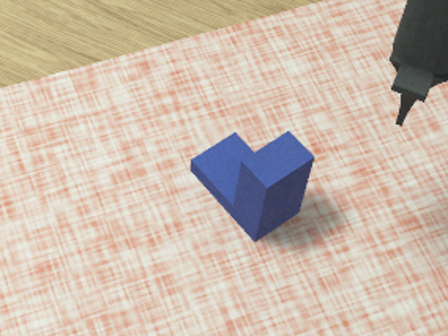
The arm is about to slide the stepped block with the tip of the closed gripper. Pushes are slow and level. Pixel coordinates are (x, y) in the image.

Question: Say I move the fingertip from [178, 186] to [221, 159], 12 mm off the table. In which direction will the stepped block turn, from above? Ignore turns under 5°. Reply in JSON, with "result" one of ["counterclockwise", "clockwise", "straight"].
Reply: {"result": "clockwise"}

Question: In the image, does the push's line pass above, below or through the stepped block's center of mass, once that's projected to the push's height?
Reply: Above it

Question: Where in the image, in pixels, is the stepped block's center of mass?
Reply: [260, 183]
